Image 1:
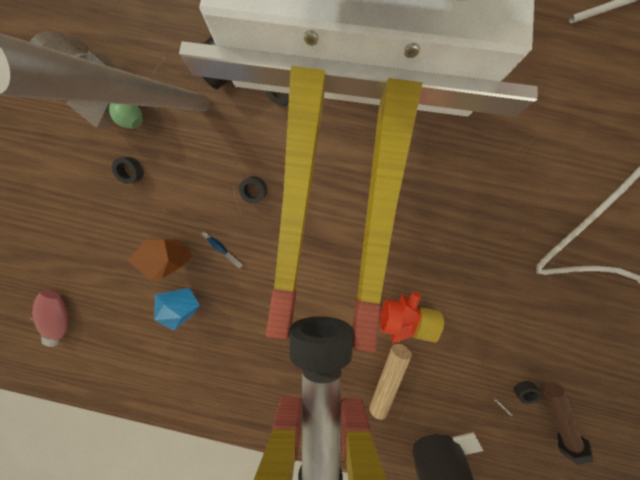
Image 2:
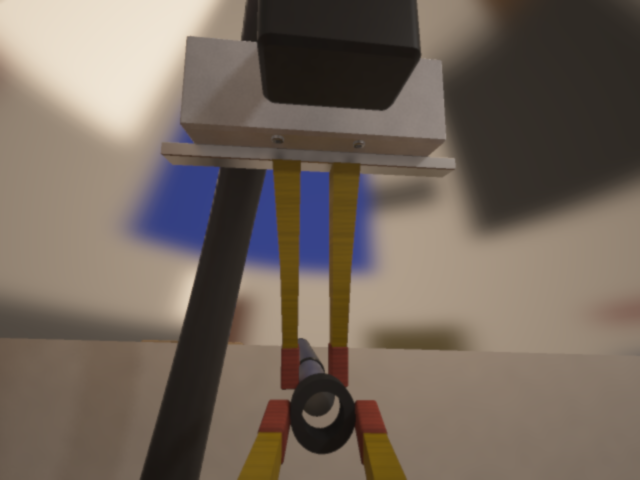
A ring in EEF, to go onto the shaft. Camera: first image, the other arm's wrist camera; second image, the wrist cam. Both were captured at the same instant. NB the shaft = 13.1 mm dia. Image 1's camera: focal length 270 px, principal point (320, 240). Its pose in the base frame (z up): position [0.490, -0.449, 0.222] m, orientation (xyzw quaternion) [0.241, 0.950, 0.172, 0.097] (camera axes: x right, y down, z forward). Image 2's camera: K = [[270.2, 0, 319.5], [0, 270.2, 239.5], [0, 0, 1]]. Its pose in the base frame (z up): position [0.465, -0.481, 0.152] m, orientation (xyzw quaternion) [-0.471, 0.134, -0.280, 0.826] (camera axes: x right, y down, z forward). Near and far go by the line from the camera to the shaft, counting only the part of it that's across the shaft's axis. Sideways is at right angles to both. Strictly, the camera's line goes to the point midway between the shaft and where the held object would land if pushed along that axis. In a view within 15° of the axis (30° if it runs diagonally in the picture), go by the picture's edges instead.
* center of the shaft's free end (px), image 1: (322, 371)
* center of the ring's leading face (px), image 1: (320, 354)
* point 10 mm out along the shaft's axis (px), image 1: (322, 342)
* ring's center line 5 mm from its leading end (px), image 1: (320, 340)
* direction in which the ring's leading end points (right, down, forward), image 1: [-0.01, 0.99, 0.10]
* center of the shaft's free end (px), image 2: (317, 396)
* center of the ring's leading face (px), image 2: (320, 405)
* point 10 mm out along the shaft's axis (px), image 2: (320, 405)
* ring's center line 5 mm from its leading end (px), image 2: (322, 410)
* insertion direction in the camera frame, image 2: [-0.11, 0.26, 0.96]
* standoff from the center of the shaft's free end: 4.9 mm
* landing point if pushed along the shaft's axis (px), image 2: (318, 401)
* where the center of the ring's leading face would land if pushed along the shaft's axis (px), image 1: (320, 368)
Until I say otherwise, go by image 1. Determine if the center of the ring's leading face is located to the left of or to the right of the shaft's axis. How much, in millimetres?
left, 0.5 mm
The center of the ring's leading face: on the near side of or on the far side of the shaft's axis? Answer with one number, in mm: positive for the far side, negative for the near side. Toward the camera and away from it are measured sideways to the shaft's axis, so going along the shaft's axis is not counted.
1.5
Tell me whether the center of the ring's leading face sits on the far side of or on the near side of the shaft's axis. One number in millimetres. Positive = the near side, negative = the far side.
-1.5
